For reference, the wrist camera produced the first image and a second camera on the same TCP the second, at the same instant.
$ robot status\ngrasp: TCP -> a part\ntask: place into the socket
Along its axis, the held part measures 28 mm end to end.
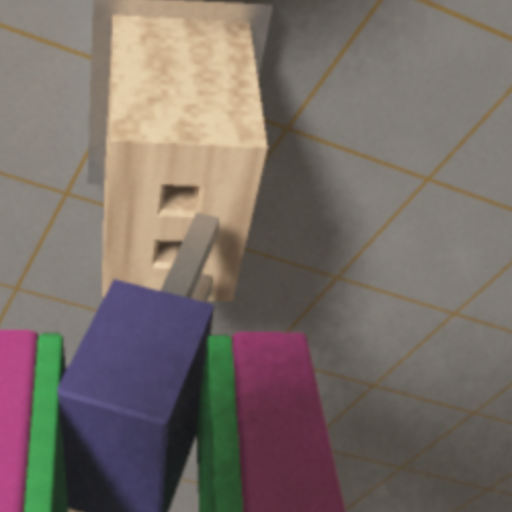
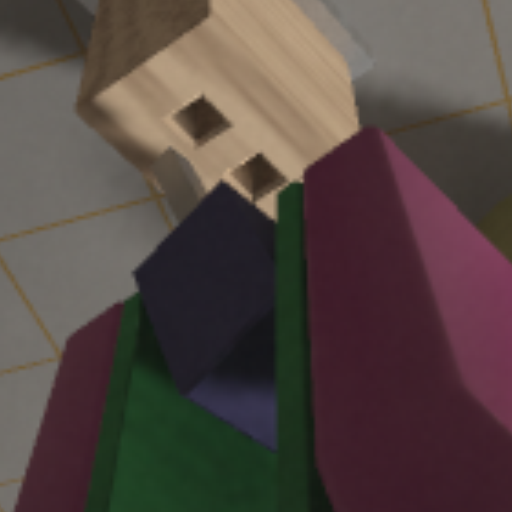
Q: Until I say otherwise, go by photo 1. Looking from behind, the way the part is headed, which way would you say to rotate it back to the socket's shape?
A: Clockwise.
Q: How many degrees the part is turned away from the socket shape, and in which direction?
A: 3° counterclockwise
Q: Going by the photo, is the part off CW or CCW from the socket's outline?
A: It's off 3° CCW.
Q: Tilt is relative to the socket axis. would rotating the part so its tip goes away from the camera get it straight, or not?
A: no
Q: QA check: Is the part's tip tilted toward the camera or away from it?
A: The tip is tilted 6° away from the camera.
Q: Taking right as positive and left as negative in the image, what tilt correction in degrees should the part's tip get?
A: -19°
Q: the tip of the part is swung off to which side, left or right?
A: right
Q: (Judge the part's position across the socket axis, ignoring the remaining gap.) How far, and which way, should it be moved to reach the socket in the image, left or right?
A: 2.6 mm left
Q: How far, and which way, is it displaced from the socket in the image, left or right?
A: 2.6 mm right
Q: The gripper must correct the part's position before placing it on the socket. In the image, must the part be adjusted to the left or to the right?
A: To the left
